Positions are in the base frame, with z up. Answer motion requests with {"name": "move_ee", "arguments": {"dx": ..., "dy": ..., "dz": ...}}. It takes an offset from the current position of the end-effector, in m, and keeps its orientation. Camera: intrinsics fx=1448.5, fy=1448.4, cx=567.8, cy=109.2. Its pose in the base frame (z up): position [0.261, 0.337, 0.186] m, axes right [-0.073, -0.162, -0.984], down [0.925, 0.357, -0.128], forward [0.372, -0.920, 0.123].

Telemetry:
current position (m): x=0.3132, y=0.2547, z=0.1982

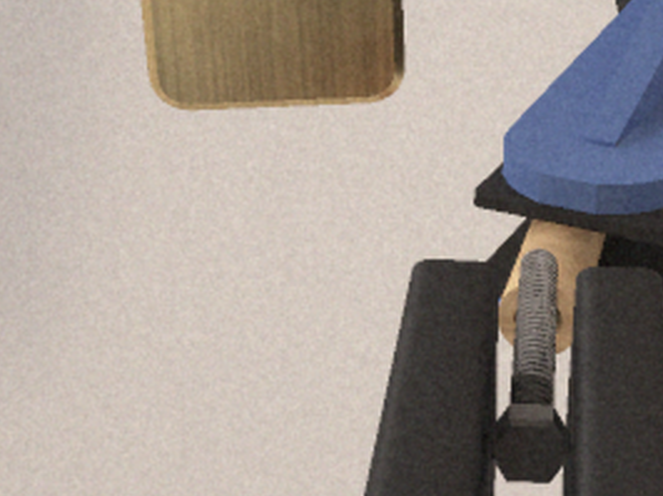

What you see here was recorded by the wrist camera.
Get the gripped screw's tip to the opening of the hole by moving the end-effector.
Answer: {"name": "move_ee", "arguments": {"dx": 0.0058, "dy": -0.0015, "dz": -0.0001}}

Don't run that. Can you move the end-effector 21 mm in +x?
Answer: {"name": "move_ee", "arguments": {"dx": 0.0210, "dy": 0.0000, "dz": 0.0000}}
